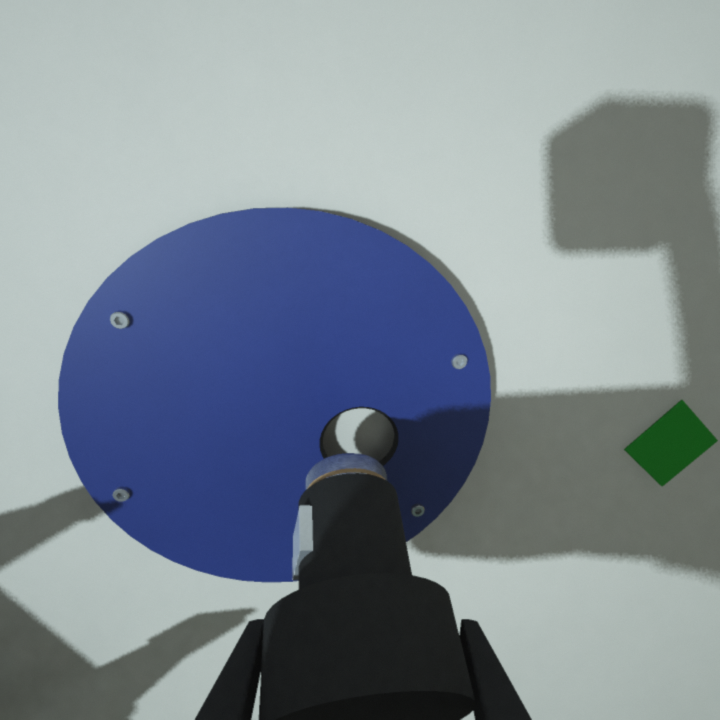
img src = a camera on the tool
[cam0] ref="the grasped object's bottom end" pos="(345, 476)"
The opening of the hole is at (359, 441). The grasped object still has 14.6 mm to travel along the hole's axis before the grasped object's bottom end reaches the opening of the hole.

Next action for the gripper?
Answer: Swing the grasped object's tail end 3.8° right and 17.8° towards the camera, pivoting on its tip. Move the grasped object 5.1 mm right and 0.9 mm away from the camera. Then push it straight in.
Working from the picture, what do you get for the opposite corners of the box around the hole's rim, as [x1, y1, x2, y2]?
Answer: [323, 409, 395, 471]
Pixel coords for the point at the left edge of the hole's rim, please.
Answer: (323, 449)
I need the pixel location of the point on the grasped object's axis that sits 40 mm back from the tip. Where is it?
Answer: (364, 671)
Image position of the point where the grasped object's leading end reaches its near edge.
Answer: (339, 454)
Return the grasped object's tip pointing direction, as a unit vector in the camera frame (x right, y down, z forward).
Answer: [-0.11, -0.64, 0.76]
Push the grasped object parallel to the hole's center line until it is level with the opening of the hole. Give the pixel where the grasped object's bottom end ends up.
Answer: (340, 443)
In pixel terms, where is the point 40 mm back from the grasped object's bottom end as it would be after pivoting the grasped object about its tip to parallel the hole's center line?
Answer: (370, 632)
